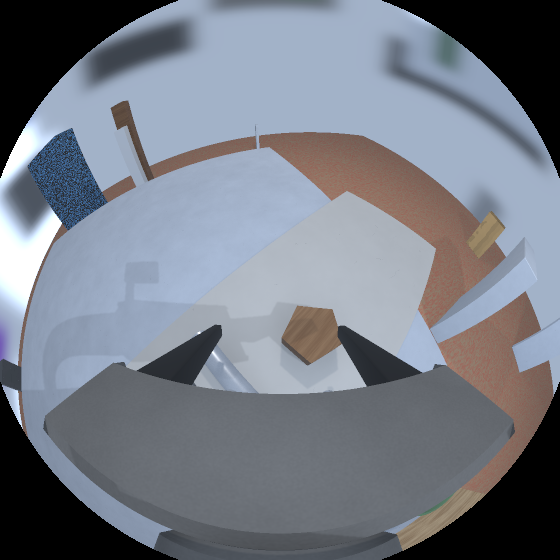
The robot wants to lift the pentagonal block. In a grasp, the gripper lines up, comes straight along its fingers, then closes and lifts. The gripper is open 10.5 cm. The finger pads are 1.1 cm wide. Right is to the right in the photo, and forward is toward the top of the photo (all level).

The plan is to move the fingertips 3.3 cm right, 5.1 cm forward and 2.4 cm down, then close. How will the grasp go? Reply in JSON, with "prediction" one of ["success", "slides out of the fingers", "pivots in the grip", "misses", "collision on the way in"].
{"prediction": "misses"}
